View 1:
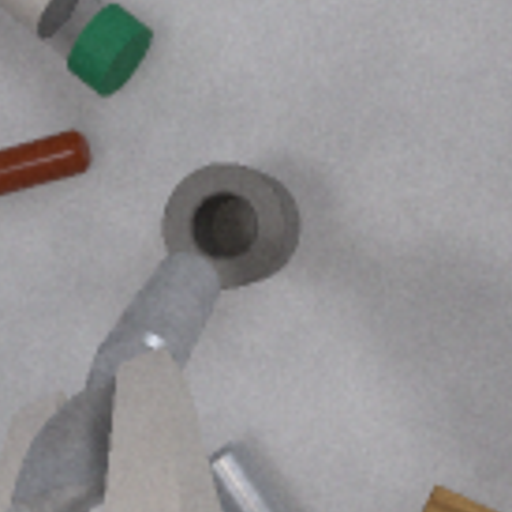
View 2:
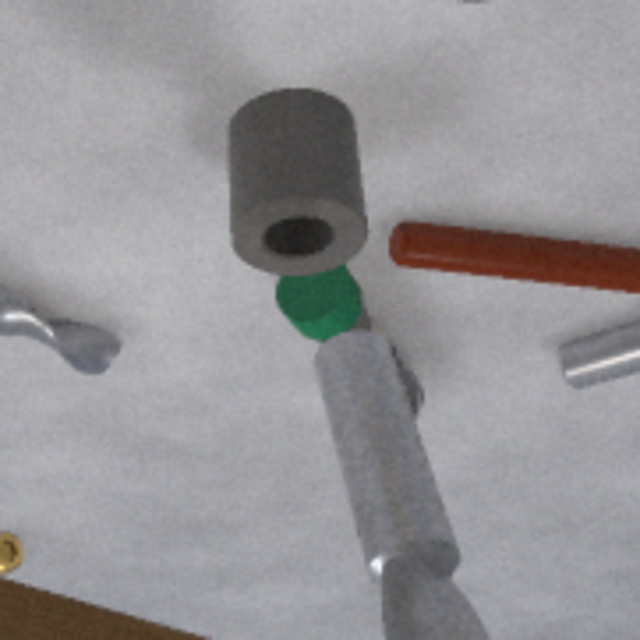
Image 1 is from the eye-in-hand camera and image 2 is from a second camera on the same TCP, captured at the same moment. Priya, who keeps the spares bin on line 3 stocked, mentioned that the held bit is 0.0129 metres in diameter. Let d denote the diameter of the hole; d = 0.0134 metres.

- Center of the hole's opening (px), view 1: (223, 226)
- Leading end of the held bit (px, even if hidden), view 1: (186, 284)
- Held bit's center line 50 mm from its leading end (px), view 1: (119, 395)
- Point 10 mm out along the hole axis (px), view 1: (213, 226)
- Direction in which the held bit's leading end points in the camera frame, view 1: [0.26, -0.35, 0.90]
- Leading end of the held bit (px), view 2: (350, 352)
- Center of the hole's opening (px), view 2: (299, 239)
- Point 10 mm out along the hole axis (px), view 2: (303, 284)
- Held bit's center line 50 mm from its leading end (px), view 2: (434, 631)
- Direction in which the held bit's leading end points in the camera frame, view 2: [-0.09, -0.66, 0.75]
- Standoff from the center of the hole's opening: 29.5 mm
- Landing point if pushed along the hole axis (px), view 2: (335, 210)
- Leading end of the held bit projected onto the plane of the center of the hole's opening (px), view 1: (216, 278)

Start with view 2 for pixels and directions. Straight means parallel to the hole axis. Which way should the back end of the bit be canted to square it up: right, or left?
It should be canted left.

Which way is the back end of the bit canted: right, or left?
It's canted right.

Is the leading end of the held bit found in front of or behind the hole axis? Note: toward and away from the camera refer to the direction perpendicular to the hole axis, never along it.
In front

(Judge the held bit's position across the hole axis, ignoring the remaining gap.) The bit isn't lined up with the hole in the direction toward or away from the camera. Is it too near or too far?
Too near

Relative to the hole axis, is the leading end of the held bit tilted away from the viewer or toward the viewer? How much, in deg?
Away, 14°

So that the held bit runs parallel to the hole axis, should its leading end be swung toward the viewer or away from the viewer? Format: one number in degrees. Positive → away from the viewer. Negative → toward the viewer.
-14

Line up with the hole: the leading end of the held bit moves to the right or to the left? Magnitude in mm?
Left, 7.0 mm

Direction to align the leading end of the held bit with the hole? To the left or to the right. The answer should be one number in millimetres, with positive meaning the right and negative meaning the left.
-7.0

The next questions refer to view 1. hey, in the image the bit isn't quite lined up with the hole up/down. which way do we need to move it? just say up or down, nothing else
up

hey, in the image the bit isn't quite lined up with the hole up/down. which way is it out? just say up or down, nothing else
down

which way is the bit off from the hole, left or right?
left

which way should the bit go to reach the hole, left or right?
right

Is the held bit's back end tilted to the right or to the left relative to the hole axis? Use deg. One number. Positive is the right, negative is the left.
1

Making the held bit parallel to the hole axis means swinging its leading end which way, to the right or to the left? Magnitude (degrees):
Right, 1°
